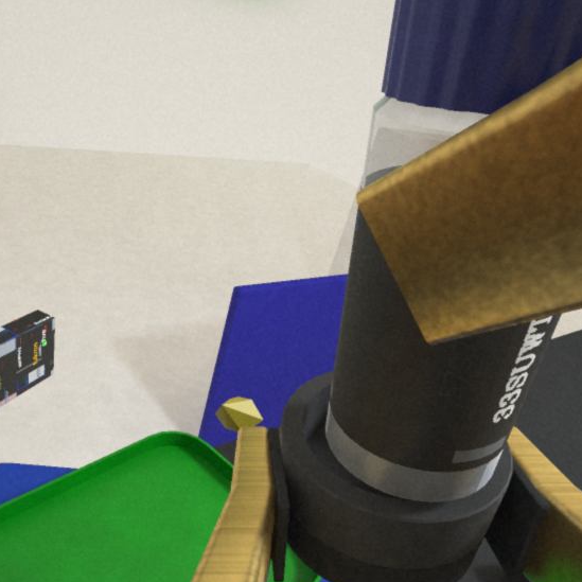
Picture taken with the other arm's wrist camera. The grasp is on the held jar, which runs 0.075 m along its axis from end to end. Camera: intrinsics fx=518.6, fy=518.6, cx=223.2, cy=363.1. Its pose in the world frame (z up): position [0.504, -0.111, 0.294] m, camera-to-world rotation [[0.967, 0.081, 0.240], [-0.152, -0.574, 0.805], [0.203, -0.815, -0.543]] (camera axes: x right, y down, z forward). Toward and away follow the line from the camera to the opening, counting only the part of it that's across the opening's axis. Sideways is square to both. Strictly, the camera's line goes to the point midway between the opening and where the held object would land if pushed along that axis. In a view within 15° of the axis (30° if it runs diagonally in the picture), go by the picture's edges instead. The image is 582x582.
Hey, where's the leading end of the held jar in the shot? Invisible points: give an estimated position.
[405, 444]
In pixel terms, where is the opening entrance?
[392, 430]
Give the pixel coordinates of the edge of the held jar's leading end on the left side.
[336, 425]
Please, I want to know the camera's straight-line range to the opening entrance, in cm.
11.5 cm
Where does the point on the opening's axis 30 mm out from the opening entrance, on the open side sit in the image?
[424, 304]
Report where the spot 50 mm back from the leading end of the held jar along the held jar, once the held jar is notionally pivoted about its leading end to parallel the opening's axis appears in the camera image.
[475, 195]
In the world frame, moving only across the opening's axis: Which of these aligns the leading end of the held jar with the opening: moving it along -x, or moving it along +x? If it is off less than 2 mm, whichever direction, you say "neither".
neither
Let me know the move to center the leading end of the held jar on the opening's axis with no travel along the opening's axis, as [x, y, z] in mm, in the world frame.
[-0.4, 5.1, -0.1]
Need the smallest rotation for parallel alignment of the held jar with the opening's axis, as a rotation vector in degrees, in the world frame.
[0, 0, 0]
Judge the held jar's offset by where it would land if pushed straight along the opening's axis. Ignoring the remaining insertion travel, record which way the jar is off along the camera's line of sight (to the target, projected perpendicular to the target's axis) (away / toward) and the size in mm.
Toward, 4.0 mm
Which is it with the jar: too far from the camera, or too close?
Too close to the camera, 4.0 mm.
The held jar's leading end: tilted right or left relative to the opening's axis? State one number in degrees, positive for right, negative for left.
0
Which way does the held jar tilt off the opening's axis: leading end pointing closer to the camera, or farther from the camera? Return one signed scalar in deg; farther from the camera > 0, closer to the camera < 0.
0
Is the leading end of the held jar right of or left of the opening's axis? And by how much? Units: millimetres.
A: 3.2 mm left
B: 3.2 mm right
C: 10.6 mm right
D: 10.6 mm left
B
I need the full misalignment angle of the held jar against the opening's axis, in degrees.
0°
